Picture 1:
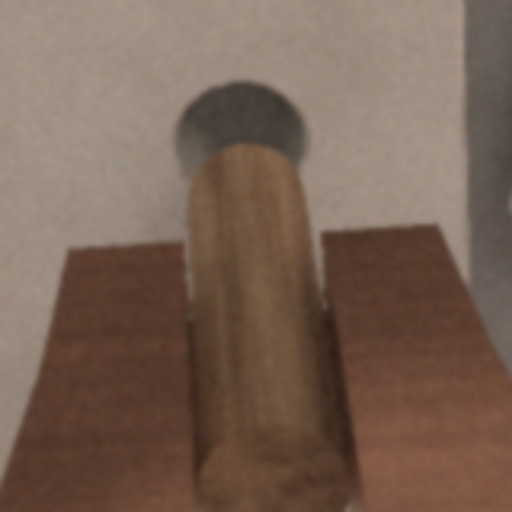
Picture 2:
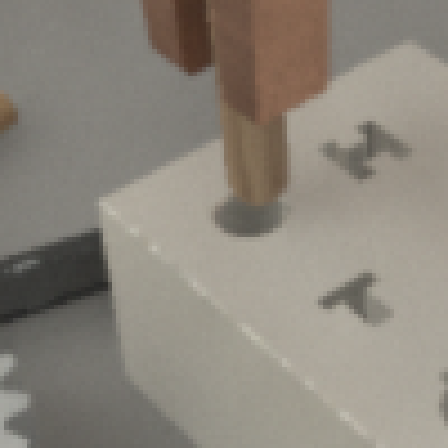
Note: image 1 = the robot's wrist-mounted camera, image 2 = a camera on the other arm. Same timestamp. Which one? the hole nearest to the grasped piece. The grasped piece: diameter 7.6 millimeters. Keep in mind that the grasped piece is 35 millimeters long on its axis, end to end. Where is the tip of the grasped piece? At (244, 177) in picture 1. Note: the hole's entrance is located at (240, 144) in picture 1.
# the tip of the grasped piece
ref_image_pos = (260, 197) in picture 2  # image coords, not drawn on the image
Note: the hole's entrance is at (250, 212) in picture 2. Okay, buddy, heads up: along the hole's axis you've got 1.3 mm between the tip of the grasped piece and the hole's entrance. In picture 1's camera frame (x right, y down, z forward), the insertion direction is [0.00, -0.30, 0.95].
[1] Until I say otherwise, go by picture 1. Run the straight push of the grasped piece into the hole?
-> Not yet. Shift the grasped piece 1.7 mm to the near side. Then guide it straight in.
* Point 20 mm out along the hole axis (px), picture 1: (257, 298)
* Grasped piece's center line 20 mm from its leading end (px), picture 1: (259, 337)
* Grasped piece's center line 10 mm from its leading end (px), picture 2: (254, 131)
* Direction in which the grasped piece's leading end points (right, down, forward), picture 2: [0.10, 0.75, 0.66]
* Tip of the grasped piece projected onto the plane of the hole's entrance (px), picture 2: (261, 206)
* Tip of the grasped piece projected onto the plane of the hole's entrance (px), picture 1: (243, 168)
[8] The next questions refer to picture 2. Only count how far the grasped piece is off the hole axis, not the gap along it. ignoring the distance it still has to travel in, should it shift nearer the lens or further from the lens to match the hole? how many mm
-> nearer the lens, 1.1 mm
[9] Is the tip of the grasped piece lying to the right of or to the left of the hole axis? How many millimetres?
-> 1.4 mm right
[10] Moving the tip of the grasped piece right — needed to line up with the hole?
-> No
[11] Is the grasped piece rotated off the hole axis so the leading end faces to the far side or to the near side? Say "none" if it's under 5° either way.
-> none
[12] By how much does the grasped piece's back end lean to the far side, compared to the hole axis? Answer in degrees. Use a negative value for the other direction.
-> 0
